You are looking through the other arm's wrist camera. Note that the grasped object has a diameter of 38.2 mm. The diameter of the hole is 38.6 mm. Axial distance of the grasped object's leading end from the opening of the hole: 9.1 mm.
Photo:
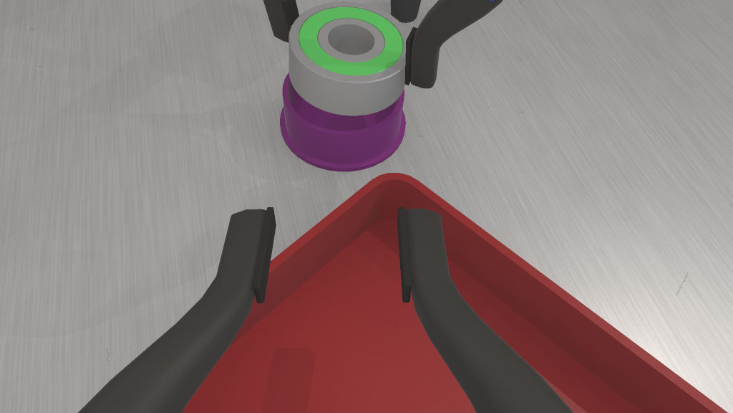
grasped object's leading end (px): [347, 73]
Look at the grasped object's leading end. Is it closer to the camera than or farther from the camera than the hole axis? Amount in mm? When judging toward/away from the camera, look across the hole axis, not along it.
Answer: 2.1 mm closer
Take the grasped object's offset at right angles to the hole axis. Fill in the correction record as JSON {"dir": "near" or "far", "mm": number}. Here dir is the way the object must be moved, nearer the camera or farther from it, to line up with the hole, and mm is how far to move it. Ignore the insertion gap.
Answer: {"dir": "far", "mm": 2.1}
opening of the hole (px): [343, 89]
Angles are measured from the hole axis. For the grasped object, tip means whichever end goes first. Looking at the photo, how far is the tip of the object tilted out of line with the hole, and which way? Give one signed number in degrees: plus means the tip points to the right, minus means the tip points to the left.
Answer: -4°
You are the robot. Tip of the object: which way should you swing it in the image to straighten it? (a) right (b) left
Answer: a
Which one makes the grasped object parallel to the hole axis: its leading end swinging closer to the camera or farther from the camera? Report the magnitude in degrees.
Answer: 0°
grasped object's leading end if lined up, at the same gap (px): [344, 68]
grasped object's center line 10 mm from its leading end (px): [350, 48]
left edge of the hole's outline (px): [287, 87]
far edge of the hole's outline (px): [344, 52]
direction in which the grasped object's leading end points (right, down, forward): [-0.11, 0.57, 0.82]
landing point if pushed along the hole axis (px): [347, 93]
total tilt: 4°
